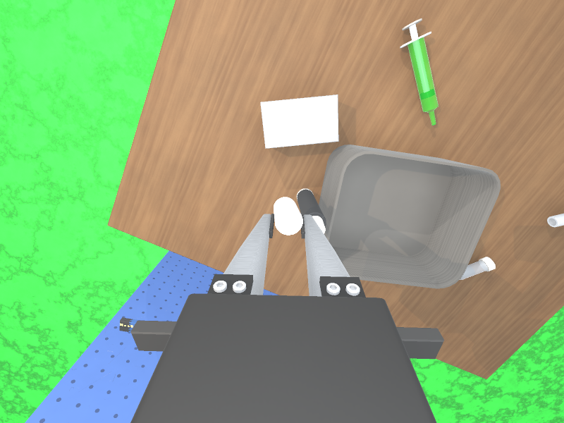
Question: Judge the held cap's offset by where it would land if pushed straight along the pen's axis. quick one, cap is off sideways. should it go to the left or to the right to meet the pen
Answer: to the right

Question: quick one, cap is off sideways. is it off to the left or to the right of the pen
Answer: to the left

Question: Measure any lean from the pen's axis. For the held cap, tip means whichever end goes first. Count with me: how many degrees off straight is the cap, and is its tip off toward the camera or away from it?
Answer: 4 degrees, away from the camera.

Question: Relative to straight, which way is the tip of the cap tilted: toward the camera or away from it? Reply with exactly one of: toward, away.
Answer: away

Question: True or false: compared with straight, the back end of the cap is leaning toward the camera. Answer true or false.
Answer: true

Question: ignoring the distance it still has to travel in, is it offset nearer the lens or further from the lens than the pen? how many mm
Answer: nearer the lens, 31.9 mm

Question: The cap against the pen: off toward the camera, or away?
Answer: toward the camera

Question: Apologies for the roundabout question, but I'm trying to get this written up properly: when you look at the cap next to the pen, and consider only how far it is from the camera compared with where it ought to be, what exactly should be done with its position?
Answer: Move it farther from the camera

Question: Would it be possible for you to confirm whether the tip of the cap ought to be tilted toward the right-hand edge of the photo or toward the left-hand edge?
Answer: It ought to be tilted toward the right-hand edge.
